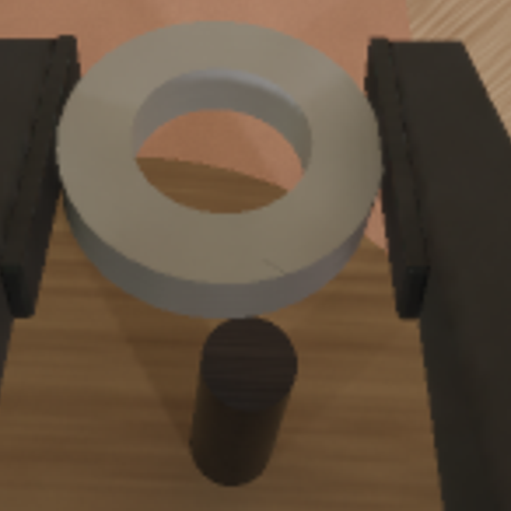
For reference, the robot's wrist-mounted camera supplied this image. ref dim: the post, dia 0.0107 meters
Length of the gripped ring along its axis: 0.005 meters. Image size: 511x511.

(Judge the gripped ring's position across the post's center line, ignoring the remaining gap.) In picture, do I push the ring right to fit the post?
Yes

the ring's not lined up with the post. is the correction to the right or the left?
to the right
